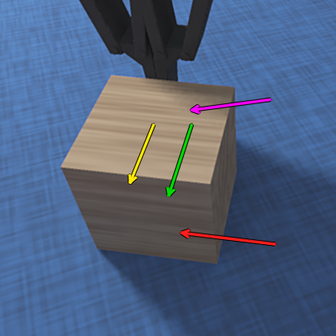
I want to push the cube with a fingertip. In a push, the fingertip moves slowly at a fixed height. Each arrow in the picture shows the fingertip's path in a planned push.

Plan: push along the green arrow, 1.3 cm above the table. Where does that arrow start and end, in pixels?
From (191, 124) to (168, 195)

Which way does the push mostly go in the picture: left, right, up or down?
down

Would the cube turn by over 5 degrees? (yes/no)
no
